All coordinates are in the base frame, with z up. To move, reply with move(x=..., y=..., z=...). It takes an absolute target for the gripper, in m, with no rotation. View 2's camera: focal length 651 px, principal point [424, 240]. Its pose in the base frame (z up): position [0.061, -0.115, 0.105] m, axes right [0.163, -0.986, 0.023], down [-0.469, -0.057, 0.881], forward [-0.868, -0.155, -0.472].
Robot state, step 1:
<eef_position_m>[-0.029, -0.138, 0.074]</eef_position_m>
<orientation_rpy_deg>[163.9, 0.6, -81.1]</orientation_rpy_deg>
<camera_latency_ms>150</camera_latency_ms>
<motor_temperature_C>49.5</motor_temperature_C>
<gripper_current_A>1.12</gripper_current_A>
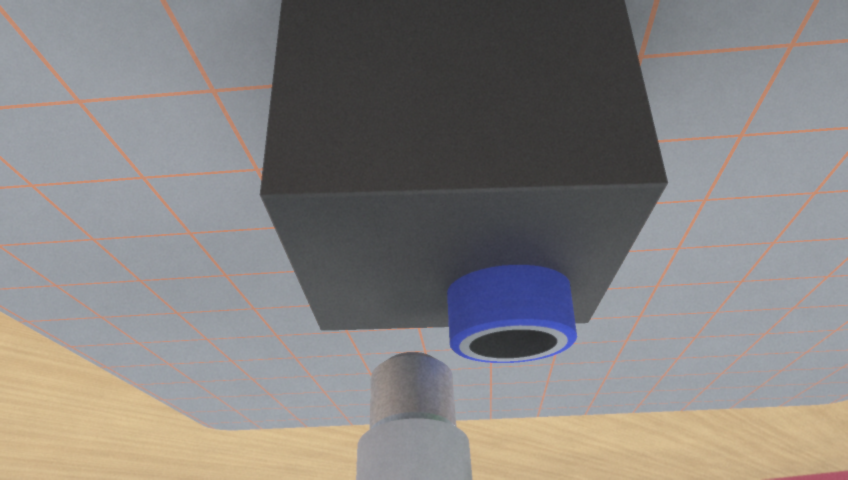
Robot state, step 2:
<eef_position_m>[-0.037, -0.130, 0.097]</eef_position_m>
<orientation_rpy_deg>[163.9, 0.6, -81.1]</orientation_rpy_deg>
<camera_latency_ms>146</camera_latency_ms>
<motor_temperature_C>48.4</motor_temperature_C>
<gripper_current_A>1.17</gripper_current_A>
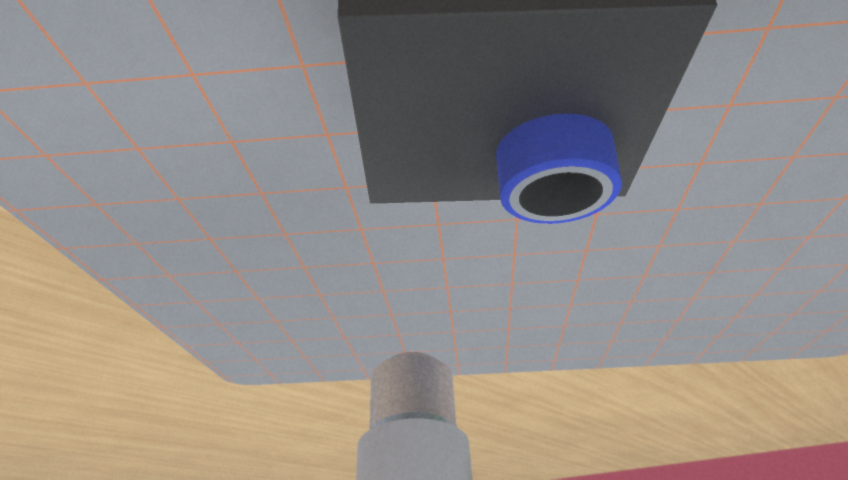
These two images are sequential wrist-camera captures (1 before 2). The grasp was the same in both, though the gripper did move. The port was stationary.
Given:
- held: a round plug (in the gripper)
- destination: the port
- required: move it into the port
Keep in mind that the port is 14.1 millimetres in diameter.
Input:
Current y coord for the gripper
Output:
-0.130 m
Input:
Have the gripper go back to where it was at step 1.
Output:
move(x=-0.029, y=-0.138, z=0.074)
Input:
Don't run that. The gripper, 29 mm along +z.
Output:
move(x=-0.037, y=-0.130, z=0.126)
